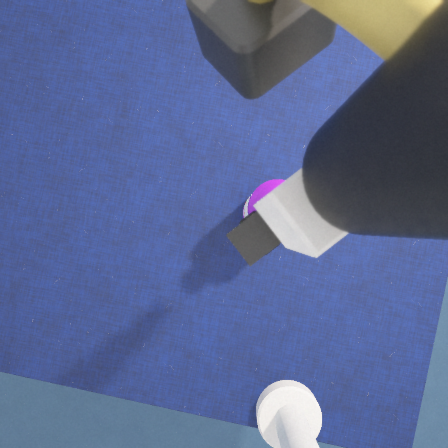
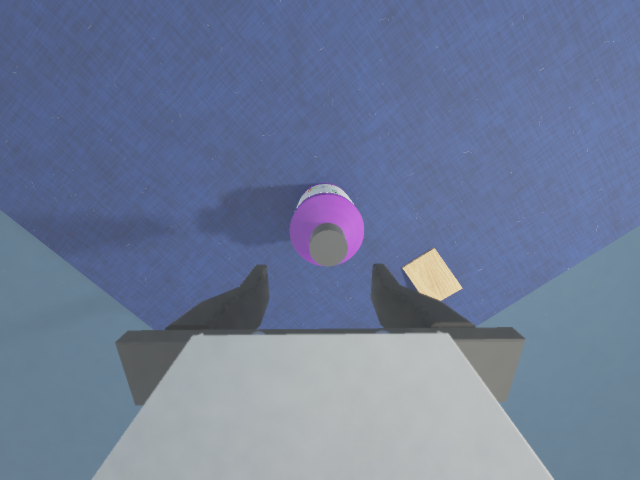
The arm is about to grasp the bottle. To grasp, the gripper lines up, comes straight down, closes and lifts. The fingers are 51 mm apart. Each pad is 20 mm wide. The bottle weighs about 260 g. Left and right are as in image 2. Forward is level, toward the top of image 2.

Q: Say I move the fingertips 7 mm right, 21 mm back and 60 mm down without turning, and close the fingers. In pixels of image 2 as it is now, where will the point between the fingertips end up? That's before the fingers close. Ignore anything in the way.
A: (329, 269)

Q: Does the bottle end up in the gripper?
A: No.

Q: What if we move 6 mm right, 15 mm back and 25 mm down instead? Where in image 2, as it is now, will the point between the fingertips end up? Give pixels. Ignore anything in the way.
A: (329, 284)

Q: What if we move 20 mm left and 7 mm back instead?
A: (279, 294)

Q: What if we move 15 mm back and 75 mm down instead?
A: (319, 253)

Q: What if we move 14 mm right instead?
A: (348, 282)

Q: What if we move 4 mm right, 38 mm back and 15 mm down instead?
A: (326, 327)

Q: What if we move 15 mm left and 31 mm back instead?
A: (292, 335)

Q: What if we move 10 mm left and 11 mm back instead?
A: (299, 301)
